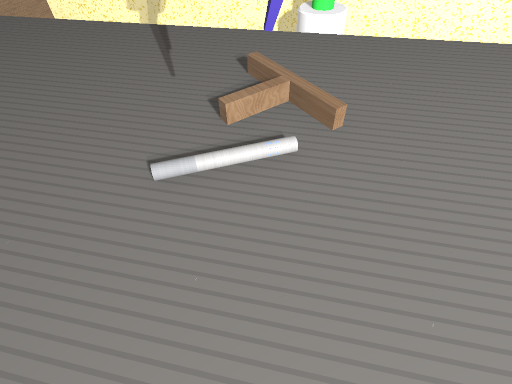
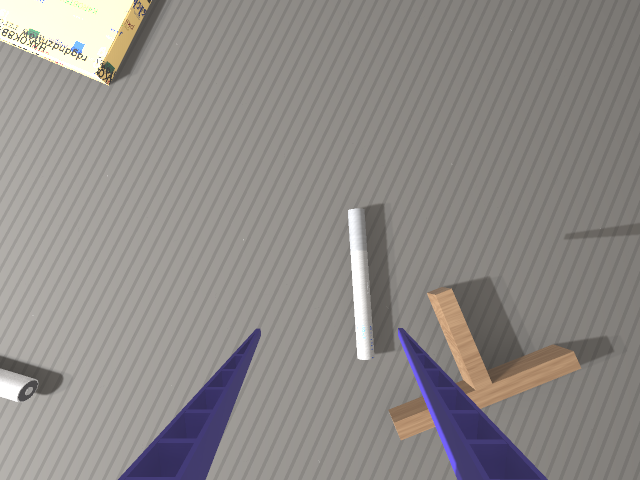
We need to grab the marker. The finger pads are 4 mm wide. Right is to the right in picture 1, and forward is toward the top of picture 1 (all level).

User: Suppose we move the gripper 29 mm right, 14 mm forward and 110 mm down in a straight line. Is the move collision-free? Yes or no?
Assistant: Yes
